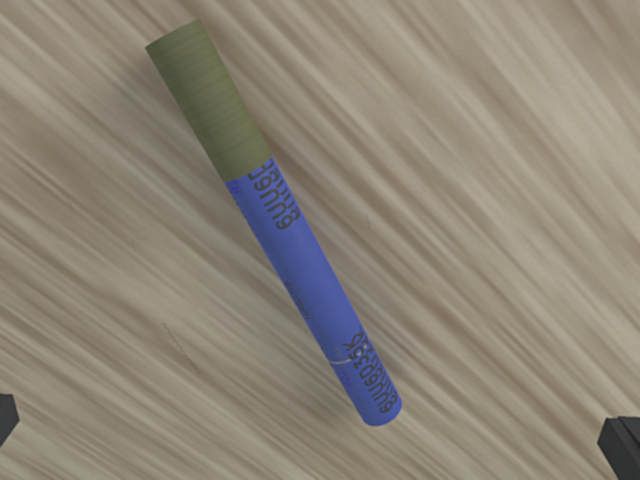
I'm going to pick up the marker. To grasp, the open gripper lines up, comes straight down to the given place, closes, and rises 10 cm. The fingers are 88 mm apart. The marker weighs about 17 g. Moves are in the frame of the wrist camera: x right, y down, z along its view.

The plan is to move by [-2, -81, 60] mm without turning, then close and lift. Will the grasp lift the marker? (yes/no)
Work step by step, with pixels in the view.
Open fingertips: [139, 27] and [470, 41]
Their height above the table: 5 mm
Way in: clear.
The fingers overlap it by 12 mm from their tips.
They only catch its edge, so the first finger pushes it aside.
Answer: no
